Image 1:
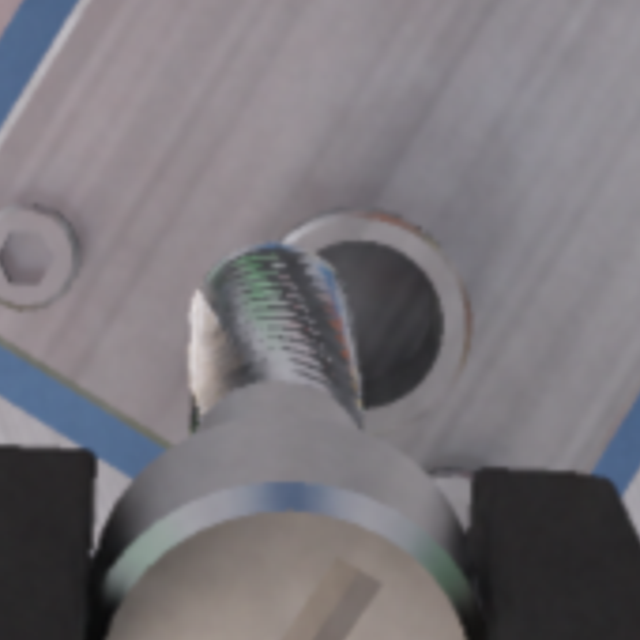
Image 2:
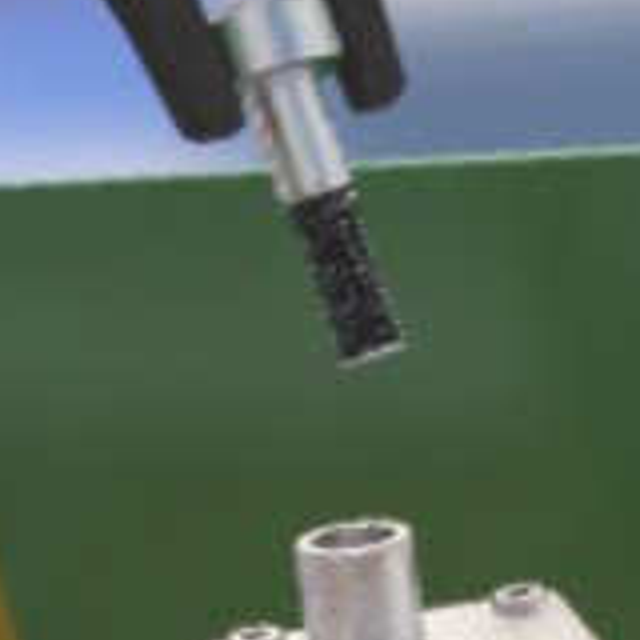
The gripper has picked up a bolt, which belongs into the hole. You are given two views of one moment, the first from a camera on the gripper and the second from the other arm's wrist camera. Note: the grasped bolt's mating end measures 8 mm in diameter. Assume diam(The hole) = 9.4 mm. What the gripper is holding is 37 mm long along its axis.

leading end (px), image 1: (272, 314)
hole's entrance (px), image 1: (358, 324)
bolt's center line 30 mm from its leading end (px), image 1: (282, 590)
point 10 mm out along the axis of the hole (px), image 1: (360, 336)
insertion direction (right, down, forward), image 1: [0.07, 0.04, 1.00]
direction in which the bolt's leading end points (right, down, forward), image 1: [0.03, -0.27, 0.96]
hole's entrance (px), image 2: (353, 537)
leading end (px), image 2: (374, 358)
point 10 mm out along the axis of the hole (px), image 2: (342, 445)
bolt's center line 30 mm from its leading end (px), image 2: (278, 84)
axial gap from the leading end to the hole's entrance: 18.5 mm
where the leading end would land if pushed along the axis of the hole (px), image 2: (394, 528)
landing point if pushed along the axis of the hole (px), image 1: (279, 295)
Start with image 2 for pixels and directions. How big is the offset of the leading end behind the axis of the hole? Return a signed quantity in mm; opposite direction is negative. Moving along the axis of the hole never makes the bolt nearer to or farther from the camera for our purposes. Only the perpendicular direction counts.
1.4
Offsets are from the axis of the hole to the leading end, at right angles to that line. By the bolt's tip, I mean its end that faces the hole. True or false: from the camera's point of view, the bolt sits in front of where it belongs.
False
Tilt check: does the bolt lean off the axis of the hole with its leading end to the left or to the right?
right
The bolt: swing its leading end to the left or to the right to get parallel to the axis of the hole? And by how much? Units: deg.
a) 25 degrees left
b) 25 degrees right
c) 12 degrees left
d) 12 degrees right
c
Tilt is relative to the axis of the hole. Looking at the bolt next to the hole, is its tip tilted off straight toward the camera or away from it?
Its tip is tilted off toward the camera.
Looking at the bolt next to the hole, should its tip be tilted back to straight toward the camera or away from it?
Its tip should be tilted back away from the camera.
